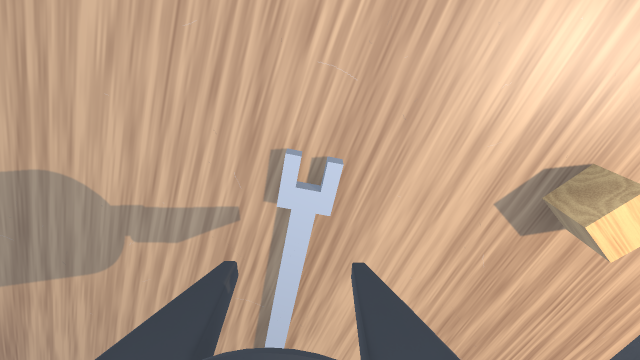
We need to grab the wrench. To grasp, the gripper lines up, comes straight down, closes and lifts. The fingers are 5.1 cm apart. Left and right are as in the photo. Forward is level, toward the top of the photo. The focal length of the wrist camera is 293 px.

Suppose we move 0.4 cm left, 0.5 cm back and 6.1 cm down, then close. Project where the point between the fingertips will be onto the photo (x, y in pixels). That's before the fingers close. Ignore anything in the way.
(296, 209)

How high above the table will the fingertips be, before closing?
0.4 cm

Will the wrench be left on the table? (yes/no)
no
